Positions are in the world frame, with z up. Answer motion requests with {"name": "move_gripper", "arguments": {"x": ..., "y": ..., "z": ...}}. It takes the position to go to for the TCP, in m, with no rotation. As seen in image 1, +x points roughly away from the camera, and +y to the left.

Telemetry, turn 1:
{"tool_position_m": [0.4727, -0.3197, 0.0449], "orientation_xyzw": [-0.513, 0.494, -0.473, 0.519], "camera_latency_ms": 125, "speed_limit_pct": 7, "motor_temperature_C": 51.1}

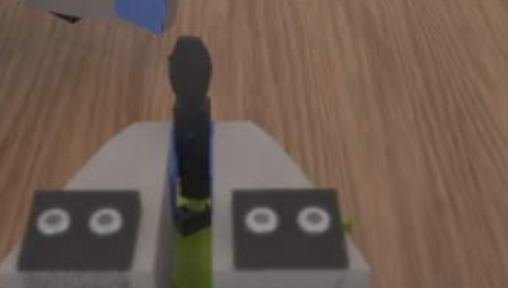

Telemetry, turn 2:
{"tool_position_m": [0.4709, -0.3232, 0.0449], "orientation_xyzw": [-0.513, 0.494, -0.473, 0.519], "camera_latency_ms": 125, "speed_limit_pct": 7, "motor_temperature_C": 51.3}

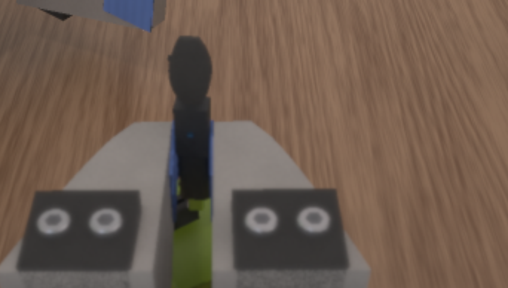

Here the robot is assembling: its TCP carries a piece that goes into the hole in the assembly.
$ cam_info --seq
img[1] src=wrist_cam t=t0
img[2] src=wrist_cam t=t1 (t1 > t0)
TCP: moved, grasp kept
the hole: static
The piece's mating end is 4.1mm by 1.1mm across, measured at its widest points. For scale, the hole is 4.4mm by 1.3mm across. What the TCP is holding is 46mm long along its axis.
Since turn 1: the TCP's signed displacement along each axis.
[-0.0018, -0.0035, 0.0000]
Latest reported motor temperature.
51.3 C
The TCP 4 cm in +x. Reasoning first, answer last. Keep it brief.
Now at [0.4709, -0.3232, 0.0449]
Move by [0.0400, 0.0000, 0.0000]
x: 0.4709 + 0.0400 = 0.5109
y: -0.3232 + 0.0000 = -0.3232
z: 0.0449 + 0.0000 = 0.0449
=> {"name": "move_gripper", "arguments": {"x": 0.5109, "y": -0.3232, "z": 0.0449}}
